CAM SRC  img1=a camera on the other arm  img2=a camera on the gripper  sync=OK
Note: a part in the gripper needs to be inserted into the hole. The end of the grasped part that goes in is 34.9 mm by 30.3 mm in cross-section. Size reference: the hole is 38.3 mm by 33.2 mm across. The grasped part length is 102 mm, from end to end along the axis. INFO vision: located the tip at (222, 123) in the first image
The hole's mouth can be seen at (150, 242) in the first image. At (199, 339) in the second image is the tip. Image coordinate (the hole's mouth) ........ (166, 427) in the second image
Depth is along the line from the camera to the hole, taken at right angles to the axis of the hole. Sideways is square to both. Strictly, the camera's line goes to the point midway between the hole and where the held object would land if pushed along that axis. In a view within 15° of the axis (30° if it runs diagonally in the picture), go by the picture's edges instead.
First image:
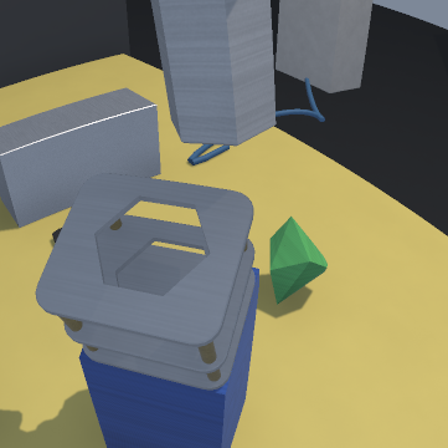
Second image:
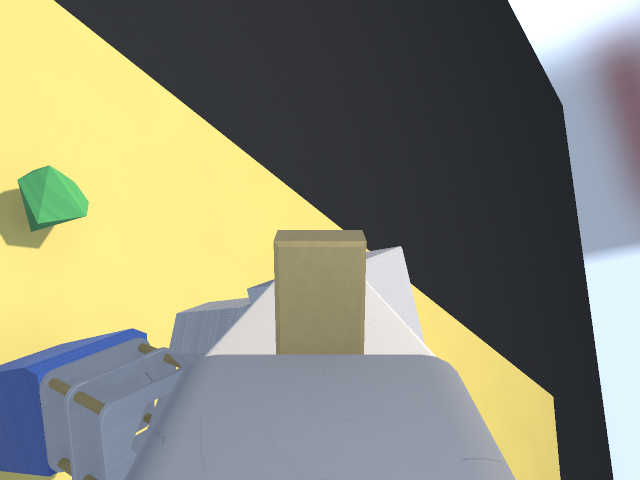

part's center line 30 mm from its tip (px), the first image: (213, 37)
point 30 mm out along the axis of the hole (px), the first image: (127, 182)
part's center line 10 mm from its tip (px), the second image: (212, 339)
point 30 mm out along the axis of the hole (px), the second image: (211, 451)
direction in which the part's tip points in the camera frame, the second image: [-0.73, 0.15, 0.67]
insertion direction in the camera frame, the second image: [-0.82, -0.13, 0.56]
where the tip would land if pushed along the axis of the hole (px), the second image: (183, 333)
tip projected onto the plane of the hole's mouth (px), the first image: (224, 146)

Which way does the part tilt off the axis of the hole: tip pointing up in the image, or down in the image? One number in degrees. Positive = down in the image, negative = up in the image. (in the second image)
10

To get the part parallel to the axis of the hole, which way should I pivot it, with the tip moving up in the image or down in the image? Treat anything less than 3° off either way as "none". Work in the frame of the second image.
up

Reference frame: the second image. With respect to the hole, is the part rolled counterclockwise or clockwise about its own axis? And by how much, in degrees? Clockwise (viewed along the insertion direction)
counterclockwise, 1°

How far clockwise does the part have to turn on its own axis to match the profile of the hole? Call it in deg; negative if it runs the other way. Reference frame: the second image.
1

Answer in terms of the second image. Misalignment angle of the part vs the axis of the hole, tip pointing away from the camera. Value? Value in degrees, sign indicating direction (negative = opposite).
15

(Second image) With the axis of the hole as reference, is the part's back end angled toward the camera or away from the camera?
toward

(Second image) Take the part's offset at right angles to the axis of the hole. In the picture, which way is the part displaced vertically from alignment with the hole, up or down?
Up

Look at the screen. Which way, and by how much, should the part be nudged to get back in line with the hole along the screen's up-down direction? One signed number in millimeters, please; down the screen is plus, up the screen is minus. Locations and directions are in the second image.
+40.9 mm

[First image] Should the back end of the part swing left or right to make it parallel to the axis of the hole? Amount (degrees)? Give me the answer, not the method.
left, 3°

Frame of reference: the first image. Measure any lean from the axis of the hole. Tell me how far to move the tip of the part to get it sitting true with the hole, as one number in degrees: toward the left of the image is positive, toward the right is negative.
-3°
